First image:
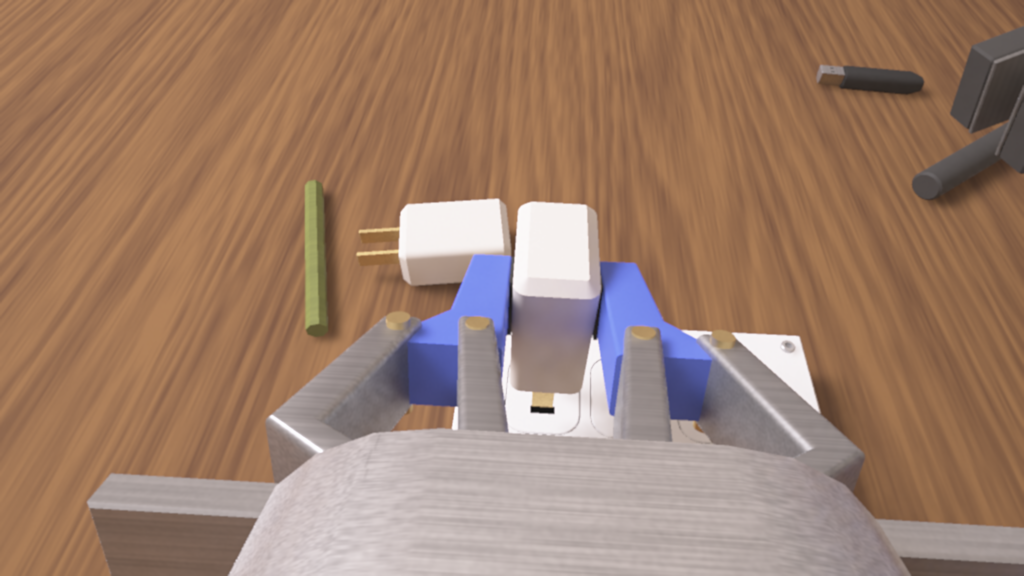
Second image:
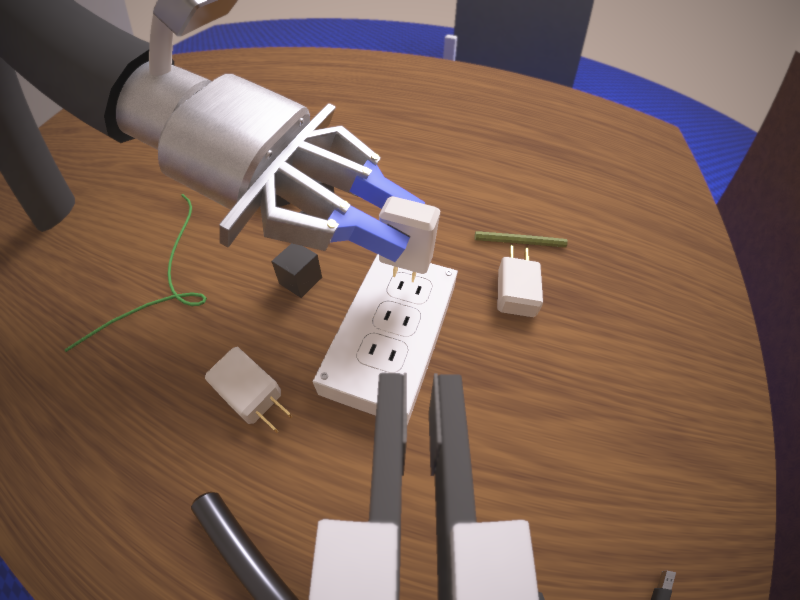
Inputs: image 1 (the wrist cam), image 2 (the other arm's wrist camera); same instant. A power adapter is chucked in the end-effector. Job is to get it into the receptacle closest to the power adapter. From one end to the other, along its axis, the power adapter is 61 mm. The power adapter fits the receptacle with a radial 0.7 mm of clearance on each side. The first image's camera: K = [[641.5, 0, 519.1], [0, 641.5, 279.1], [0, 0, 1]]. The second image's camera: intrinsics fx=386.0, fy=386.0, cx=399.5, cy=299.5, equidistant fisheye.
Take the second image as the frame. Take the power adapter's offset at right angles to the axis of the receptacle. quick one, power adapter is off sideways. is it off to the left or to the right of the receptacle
to the left
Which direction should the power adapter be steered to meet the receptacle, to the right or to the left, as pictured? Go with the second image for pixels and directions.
It should be steered to the right.
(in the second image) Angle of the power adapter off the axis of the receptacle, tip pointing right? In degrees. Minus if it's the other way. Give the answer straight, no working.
-1.5
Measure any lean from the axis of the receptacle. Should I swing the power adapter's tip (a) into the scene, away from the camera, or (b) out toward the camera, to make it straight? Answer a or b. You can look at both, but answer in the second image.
b
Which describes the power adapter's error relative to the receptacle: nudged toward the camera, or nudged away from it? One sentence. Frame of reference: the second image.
It's nudged away from the camera.
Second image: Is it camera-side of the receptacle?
No.
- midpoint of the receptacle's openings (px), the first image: (543, 391)
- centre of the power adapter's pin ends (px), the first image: (542, 386)
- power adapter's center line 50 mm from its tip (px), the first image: (554, 271)
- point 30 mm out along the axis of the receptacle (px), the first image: (546, 335)
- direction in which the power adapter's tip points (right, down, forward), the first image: [-0.03, 0.68, 0.73]
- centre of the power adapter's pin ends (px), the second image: (404, 276)
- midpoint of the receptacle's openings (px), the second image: (409, 287)
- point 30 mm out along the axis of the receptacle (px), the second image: (411, 257)
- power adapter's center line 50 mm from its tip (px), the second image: (409, 223)
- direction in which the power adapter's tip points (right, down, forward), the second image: [-0.04, 0.55, 0.83]
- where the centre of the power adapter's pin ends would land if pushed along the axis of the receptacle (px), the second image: (404, 285)
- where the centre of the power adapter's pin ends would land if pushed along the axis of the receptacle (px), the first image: (541, 403)
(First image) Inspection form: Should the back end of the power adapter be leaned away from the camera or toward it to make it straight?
The back end should be leaned 2.1° toward the camera.
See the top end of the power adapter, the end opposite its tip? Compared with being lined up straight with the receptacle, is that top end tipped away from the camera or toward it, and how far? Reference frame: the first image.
Away from the camera, 2.1 degrees.
